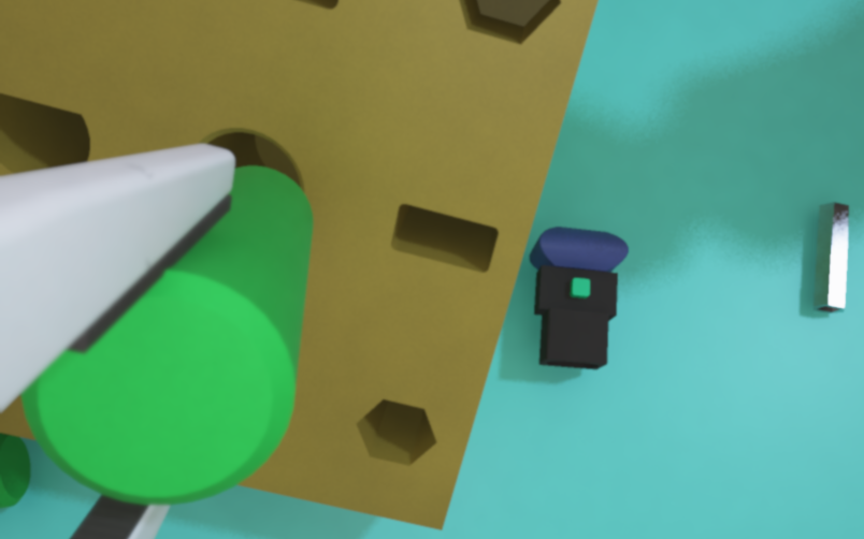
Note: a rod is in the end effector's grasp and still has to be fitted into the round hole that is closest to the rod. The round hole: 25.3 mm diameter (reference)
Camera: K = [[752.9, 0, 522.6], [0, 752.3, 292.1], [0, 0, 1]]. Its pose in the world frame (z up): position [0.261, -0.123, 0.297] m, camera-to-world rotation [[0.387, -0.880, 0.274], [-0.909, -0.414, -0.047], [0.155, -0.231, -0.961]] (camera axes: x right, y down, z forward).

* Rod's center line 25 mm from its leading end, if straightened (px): (212, 262)
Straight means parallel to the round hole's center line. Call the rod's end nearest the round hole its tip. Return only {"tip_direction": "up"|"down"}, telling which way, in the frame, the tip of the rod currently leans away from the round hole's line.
{"tip_direction": "down"}
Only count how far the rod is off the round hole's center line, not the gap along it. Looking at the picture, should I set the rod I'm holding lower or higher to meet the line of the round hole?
higher
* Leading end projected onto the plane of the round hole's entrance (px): (278, 199)
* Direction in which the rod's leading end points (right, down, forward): [-0.24, -0.25, 0.94]
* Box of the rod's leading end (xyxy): [208, 174, 304, 263]
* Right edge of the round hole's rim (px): (298, 187)
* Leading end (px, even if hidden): (257, 219)
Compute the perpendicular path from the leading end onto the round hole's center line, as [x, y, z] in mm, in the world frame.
[-0.7, 7.9, 0.6]
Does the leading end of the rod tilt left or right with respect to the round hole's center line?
Left
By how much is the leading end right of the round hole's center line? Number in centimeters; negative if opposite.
0.7
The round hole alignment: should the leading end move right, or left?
Left
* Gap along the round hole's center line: 1.5 cm
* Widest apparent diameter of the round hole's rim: 114 px
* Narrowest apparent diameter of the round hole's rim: 97 px
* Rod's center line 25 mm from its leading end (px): (245, 241)
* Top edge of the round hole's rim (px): (236, 133)
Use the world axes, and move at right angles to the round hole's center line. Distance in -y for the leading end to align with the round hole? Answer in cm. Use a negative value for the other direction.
-0.8
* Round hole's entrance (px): (245, 187)
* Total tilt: 17°
